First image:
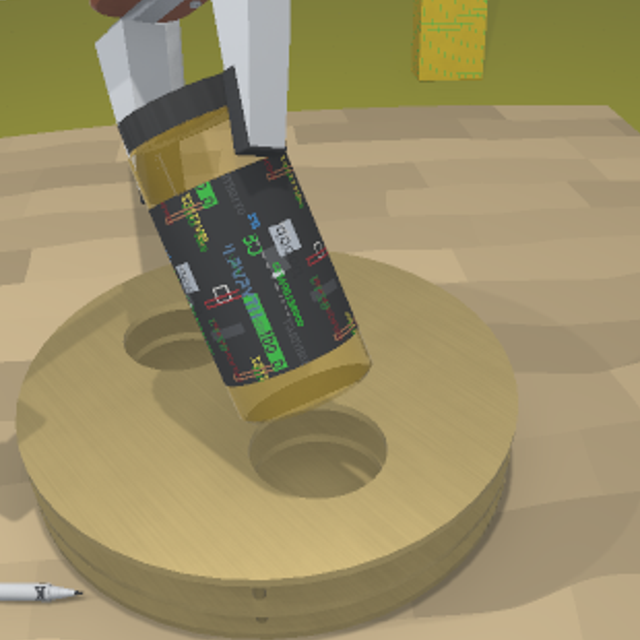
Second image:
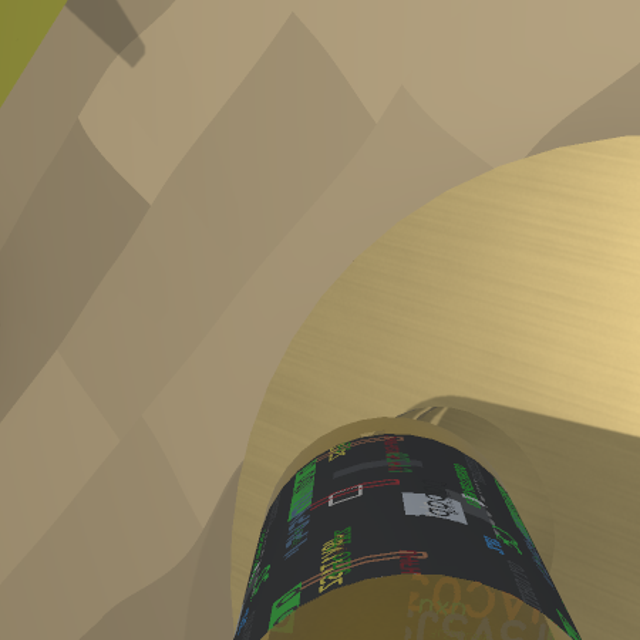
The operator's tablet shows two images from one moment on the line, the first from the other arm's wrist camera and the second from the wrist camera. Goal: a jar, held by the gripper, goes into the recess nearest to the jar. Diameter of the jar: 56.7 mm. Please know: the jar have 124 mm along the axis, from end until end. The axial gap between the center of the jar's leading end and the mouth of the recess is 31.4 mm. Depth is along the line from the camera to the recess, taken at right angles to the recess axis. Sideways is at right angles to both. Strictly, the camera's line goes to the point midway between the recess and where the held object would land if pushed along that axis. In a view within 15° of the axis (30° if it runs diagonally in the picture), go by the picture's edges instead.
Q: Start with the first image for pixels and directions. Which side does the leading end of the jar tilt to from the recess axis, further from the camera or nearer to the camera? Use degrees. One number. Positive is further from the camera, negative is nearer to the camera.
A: -25
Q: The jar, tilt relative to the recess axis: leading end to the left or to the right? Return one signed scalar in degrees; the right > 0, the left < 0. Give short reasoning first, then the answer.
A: Leading end at [307, 392]
50 mm back along its center line: [257, 276]
If it were straight, that would be at [305, 285]
The difference has a component of 49.6 px to the left
At about 2.7 px/mm, that's 49.6 / 2.7 = 18.4 mm
Its tail end leans asin(18.4 / 50) = 22° that way, so its leading end points to the right
Final answer: 22
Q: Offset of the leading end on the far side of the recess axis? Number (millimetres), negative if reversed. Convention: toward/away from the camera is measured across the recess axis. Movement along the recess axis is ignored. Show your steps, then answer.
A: The first image: leading end at [307, 392], recess at [318, 447]
The second image: leading end at [389, 538], recess at [444, 522]
Let g be the gap along the axis, d the offset away from the first image's camera, and s the offset to the right in the first image
s ≈ -3.9 mm
In the first image it looks 21.6 mm out along the axis: 0.72 g + 0.7 d + 0.01 s = 21.6
In the second image it looks -1.9 mm across the axis (down is positive): 0.99 d + 0.14 s = -1.9
Solving: g = 31.4 mm, d = -1.4 mm
Final answer: -1.4
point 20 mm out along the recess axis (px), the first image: [317, 411]
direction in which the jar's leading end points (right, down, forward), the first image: [0.38, 0.90, 0.19]
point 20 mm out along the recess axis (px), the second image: [405, 540]
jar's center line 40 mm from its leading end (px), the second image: [397, 615]
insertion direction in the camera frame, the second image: [0.54, -0.02, 0.84]
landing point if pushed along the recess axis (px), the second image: [452, 510]
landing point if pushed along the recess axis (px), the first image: [308, 449]
